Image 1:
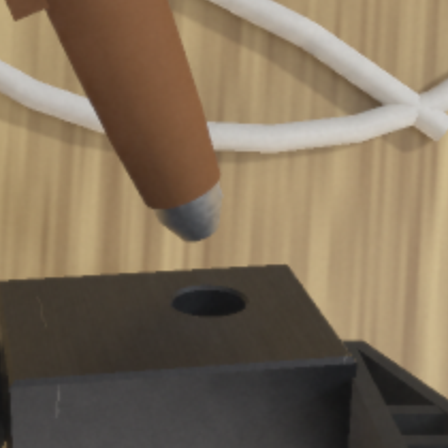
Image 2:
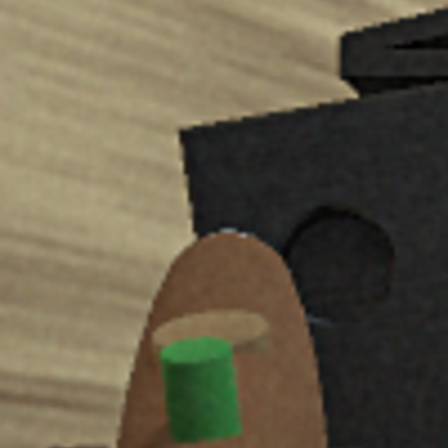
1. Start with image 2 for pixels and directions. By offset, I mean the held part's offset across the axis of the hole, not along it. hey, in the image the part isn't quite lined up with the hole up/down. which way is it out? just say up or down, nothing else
down

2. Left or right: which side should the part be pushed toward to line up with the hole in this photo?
right

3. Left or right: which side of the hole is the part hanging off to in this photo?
left

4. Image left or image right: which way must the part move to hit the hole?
Image right

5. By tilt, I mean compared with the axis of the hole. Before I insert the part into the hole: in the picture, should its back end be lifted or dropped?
Lifted

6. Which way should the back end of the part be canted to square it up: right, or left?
It should be canted left.

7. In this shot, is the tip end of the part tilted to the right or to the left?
It's tilted to the left.

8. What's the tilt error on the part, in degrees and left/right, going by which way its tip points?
6° left
